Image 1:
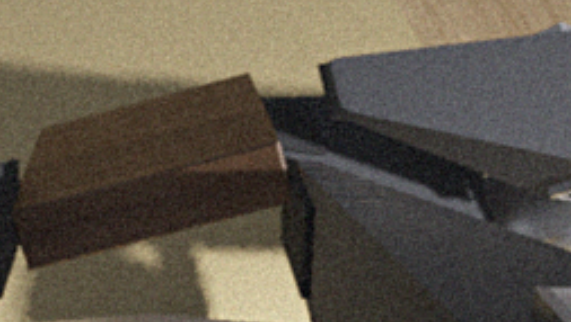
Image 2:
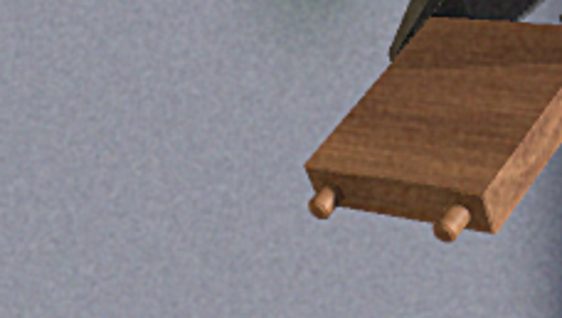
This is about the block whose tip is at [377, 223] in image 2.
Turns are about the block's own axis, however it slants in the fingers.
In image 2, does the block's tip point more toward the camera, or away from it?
Toward

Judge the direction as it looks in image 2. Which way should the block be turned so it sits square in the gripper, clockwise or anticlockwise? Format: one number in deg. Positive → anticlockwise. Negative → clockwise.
16

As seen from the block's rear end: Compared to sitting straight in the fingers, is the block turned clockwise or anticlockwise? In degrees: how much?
Anticlockwise, 16 deg

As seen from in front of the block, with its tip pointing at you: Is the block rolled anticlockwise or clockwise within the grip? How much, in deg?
Clockwise, 16 deg
